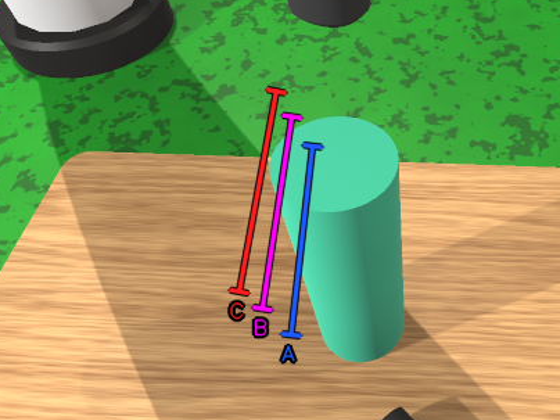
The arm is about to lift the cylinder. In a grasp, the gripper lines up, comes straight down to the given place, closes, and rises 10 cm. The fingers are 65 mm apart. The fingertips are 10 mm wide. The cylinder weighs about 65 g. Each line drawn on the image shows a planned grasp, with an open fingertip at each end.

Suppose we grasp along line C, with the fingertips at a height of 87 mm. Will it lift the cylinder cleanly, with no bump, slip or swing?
No.
